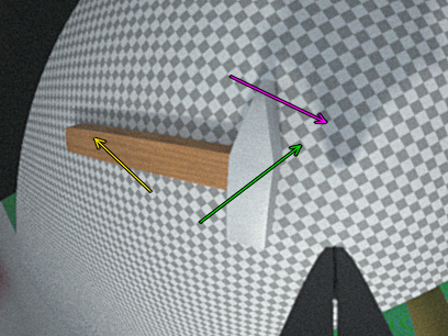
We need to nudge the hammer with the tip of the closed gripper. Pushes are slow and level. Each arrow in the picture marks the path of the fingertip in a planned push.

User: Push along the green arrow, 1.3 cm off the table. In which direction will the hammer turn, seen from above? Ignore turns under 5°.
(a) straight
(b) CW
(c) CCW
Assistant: c
